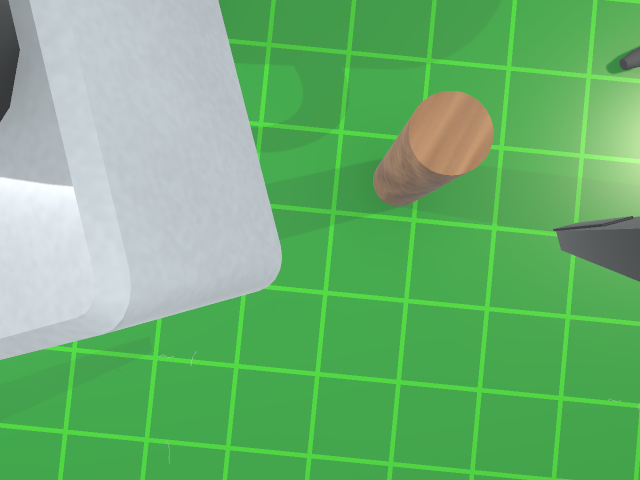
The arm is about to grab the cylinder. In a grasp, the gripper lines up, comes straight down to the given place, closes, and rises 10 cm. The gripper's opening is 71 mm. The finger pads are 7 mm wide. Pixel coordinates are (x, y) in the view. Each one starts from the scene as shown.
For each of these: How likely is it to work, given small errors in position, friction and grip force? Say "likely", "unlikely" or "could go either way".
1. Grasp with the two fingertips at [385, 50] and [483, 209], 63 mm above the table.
likely
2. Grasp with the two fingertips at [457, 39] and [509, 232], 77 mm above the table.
unlikely
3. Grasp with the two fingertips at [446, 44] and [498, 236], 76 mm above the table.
unlikely
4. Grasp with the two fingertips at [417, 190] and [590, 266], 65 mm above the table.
unlikely
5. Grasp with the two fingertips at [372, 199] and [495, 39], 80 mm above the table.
could go either way
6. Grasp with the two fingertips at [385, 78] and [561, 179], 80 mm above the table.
unlikely
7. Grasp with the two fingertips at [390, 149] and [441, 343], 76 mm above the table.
unlikely
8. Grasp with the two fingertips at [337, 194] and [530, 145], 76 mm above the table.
likely
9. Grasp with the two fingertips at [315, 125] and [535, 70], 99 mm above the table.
unlikely
